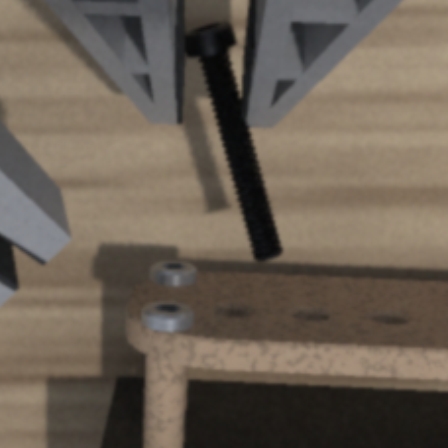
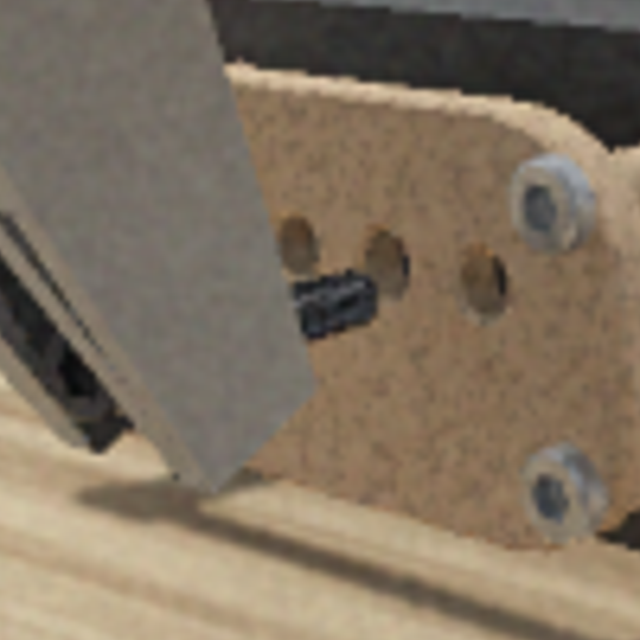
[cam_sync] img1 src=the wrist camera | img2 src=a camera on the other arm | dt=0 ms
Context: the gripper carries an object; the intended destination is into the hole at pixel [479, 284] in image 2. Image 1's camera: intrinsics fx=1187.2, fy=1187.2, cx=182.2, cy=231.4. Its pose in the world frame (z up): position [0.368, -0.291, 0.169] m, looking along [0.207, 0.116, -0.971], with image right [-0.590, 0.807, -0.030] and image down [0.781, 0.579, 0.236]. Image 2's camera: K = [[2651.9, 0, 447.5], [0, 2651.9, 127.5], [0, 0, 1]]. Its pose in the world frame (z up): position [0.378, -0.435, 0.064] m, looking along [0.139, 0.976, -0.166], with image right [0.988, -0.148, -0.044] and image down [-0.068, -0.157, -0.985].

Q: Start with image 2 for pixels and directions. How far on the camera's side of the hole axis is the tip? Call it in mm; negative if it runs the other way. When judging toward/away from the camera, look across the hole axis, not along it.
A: -4.0
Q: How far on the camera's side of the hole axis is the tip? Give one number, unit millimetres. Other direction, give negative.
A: -4.0
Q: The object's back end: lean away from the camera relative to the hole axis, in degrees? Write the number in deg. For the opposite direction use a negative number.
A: -18
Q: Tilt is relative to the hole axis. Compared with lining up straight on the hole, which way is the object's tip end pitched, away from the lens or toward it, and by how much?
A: Away from the lens, 18°
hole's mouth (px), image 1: [232, 310]
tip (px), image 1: [268, 255]
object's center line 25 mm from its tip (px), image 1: [216, 65]
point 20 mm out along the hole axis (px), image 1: [240, 155]
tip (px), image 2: [355, 298]
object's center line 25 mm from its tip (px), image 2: [129, 357]
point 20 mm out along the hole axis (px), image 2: [244, 343]
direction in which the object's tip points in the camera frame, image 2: [0.50, -0.08, 0.86]
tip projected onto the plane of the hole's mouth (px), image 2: [437, 278]
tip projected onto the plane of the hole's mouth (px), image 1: [265, 311]
